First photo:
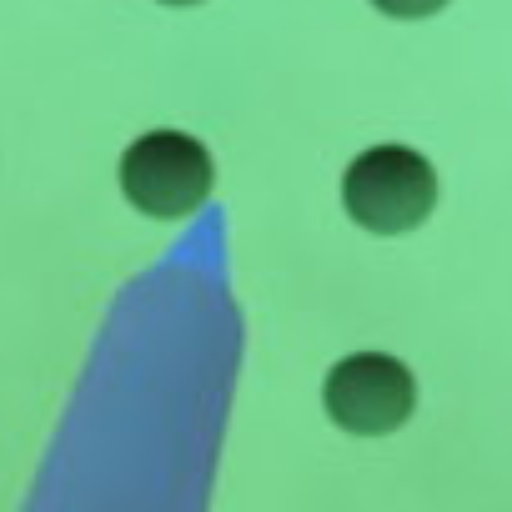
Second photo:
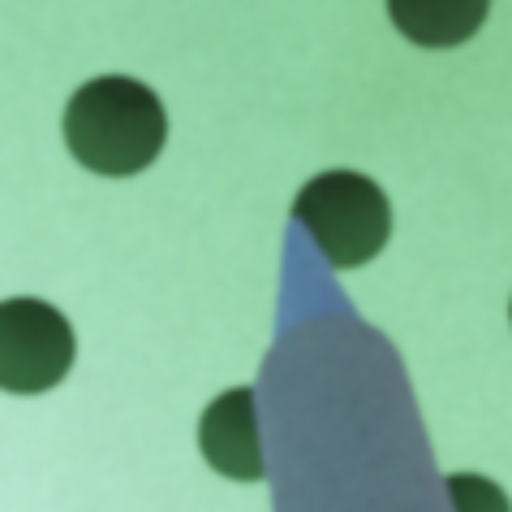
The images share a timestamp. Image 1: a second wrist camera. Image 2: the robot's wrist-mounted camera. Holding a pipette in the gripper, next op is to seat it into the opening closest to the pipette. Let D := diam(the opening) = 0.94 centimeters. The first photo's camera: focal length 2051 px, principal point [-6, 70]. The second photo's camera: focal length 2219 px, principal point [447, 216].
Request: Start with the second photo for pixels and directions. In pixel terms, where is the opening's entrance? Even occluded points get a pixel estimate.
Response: [341, 219]

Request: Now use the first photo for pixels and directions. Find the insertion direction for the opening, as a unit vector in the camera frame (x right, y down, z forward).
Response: [0.09, -0.27, 0.96]

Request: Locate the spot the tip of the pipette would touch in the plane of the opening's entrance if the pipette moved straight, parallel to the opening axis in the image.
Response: [213, 175]

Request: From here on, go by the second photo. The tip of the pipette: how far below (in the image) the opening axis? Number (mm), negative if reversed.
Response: -1.6

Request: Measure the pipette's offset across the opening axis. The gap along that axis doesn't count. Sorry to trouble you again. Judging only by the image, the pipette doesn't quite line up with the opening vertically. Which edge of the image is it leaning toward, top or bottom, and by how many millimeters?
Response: Top, 1.6 mm

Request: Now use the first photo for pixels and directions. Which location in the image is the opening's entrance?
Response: [166, 174]

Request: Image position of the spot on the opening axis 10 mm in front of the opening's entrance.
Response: [164, 209]

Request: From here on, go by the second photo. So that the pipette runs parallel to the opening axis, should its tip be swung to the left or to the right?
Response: right

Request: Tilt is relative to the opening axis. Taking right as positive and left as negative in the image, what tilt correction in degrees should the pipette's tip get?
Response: 3.9°

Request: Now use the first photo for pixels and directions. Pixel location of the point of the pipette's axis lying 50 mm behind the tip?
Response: [149, 410]

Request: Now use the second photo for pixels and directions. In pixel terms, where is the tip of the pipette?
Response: [293, 228]

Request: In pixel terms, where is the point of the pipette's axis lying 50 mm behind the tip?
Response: [355, 487]

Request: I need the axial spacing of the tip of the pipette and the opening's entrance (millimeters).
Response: 9.9 mm

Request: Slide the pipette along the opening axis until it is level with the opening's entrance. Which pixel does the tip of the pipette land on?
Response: [293, 202]

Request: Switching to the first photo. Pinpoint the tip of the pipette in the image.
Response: [214, 210]

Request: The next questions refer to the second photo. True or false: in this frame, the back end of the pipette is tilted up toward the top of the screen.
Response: False

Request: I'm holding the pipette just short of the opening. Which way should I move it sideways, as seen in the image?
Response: Right.

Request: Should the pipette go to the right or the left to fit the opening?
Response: It should go to the right.

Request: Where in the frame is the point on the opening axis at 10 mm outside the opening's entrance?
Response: [344, 247]

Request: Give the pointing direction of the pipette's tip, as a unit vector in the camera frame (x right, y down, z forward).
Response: [-0.14, -0.32, 0.94]
